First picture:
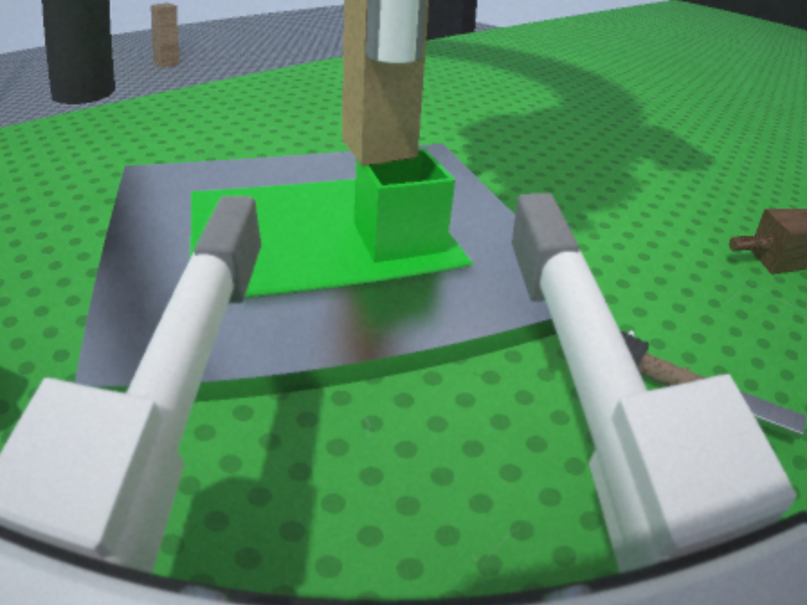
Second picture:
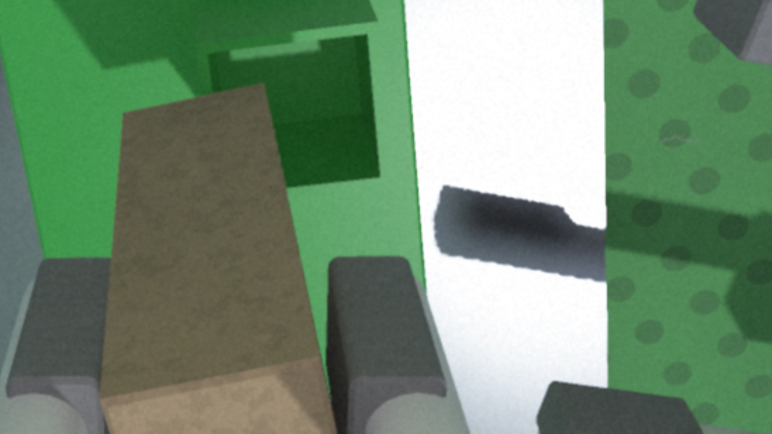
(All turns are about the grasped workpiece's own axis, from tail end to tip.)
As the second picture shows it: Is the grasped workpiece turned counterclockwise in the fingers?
Yes
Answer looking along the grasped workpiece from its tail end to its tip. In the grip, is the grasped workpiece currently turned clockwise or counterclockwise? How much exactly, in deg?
Counterclockwise, 11°
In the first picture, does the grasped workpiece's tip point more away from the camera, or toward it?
Away
